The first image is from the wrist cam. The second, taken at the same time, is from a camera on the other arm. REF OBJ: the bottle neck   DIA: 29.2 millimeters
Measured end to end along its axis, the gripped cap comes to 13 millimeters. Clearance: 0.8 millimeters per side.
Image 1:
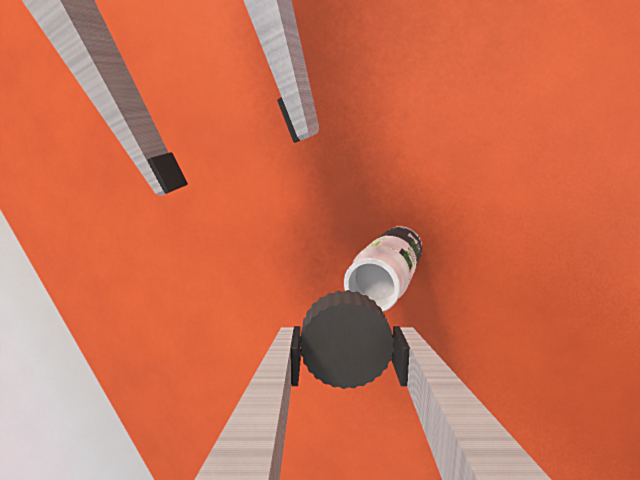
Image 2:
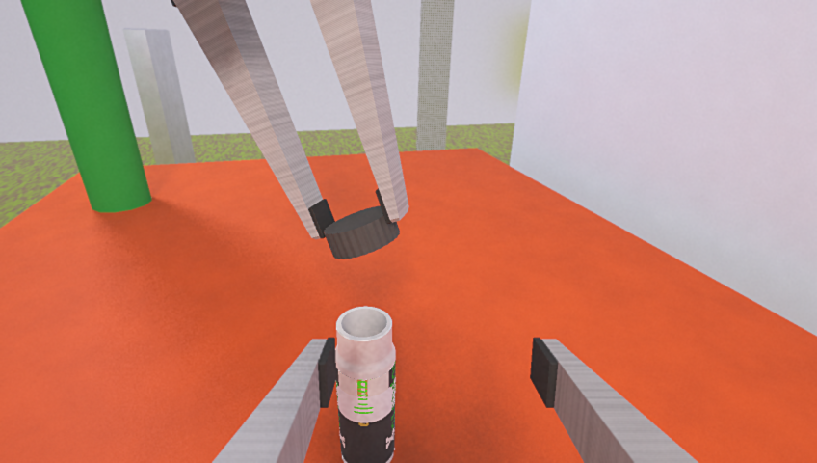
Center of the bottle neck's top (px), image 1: [370, 286]
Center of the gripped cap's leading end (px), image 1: [344, 330]
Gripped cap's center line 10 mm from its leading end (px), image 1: [346, 343]
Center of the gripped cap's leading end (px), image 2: [366, 243]
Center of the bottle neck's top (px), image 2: [364, 322]
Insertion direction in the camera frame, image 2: [-0.02, 0.90, 0.44]
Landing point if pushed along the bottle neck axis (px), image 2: [368, 316]
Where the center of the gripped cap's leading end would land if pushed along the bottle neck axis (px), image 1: [369, 295]
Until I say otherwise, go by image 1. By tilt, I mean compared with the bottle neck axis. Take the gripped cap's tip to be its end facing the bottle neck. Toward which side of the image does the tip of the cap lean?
Left
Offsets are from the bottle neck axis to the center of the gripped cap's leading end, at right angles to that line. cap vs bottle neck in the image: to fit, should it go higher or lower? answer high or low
high
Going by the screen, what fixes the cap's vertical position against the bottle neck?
Bring it higher
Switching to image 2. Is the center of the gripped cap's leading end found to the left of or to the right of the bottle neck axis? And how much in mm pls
Right, 2.2 mm
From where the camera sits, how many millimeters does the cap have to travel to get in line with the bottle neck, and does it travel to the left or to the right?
2.2 mm, to the left
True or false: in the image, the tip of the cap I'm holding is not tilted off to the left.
True
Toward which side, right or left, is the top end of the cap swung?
left
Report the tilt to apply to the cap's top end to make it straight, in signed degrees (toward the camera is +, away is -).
+10.1°
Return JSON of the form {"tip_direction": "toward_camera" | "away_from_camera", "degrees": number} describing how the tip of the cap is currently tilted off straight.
{"tip_direction": "toward_camera", "degrees": 10.1}
